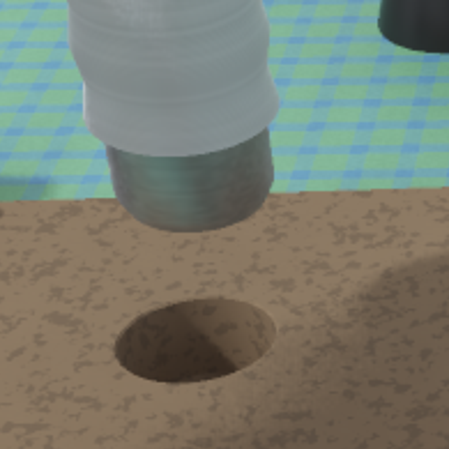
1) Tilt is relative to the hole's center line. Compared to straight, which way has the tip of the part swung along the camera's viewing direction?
Away from the camera
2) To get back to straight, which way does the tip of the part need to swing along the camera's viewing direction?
Toward the camera
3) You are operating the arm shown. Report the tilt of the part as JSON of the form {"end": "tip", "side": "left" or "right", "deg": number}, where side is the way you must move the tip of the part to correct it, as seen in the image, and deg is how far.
{"end": "tip", "side": "right", "deg": 2.1}
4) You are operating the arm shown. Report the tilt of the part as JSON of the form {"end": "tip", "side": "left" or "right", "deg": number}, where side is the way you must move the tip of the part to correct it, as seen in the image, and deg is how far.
{"end": "tip", "side": "right", "deg": 2.1}
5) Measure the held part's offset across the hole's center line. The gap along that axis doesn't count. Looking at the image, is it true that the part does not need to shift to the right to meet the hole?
Yes
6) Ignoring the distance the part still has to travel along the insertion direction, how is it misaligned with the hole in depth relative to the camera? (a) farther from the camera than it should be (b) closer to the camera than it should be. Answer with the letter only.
b
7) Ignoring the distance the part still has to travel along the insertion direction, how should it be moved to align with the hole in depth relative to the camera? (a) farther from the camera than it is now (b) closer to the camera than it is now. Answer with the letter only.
a
